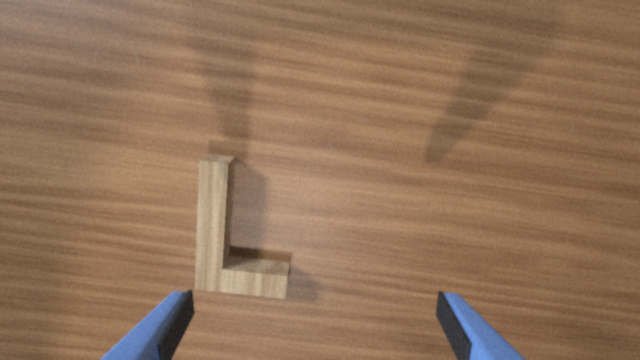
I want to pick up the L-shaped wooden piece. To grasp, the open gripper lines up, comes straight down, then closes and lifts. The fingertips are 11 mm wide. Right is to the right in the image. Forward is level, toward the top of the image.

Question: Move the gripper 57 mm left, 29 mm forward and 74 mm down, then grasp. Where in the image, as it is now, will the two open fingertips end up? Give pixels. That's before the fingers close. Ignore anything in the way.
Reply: [130, 177] and [299, 178]

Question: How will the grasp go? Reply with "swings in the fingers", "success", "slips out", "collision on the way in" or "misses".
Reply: success
